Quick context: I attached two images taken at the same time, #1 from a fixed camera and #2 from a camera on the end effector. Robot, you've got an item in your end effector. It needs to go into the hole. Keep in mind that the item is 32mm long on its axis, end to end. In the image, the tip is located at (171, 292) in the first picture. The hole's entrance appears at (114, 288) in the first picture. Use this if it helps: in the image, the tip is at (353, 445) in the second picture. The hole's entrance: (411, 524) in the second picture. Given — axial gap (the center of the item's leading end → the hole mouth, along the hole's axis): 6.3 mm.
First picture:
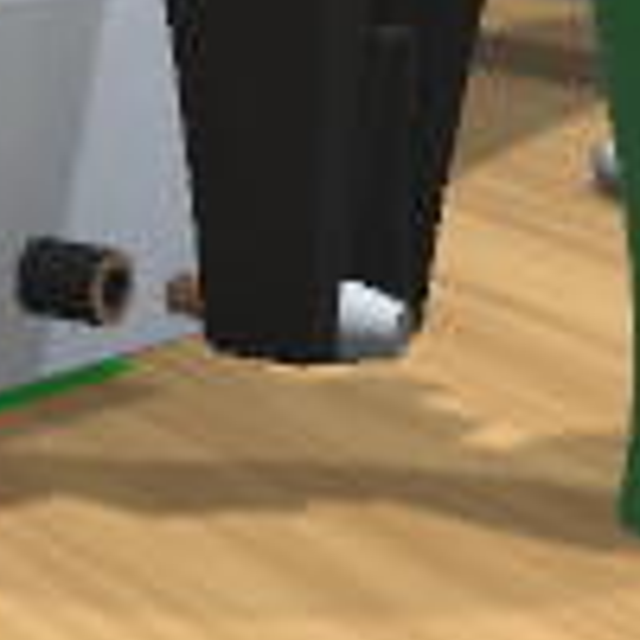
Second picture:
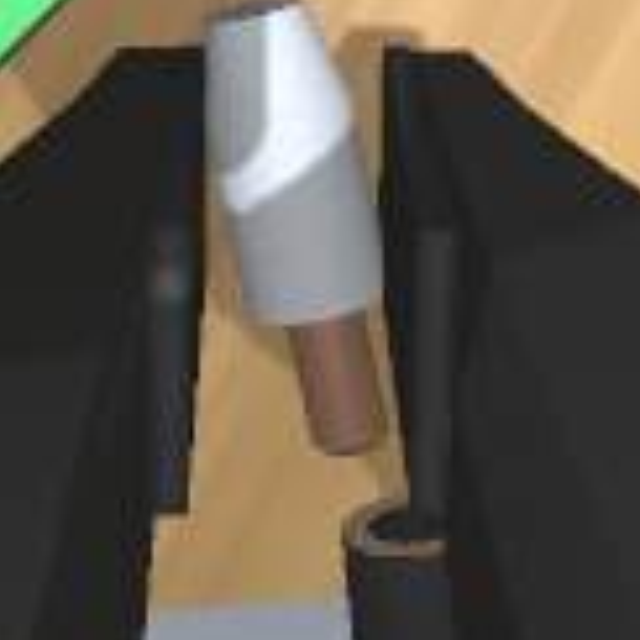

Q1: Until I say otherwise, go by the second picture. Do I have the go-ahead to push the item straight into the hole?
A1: Not yet. Swing the item's tail end 7 degrees right, pivoting on its tip. Shift the item 3.6 mm right. Then slide it straight in.
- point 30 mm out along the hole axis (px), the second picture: (372, 114)
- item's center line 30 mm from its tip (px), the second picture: (259, 33)
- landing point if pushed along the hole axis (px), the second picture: (361, 529)
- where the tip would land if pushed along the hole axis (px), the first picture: (129, 285)
